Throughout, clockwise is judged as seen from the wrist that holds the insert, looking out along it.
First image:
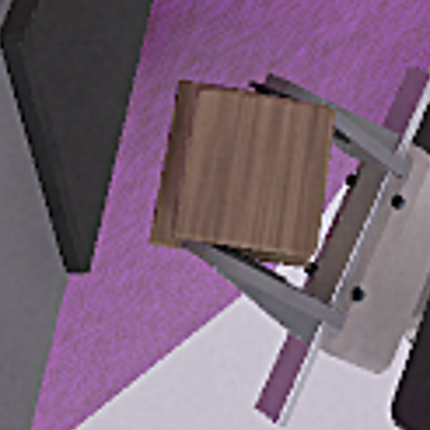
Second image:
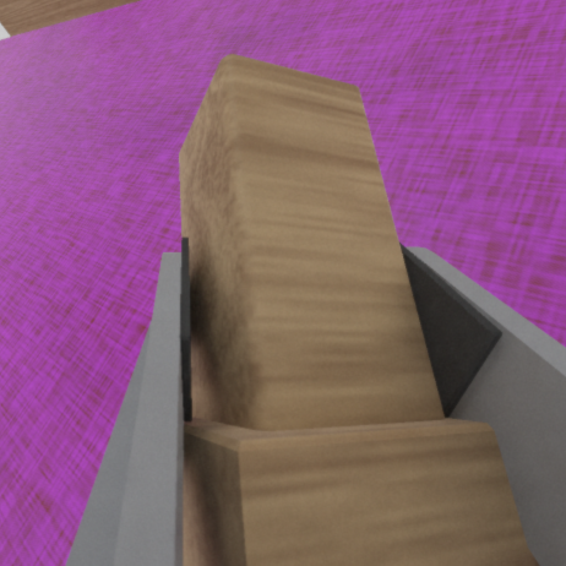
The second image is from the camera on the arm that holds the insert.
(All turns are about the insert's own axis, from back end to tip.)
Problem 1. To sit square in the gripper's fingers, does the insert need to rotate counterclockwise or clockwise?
Counterclockwise

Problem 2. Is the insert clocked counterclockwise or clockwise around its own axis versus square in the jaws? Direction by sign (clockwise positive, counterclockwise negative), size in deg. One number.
19
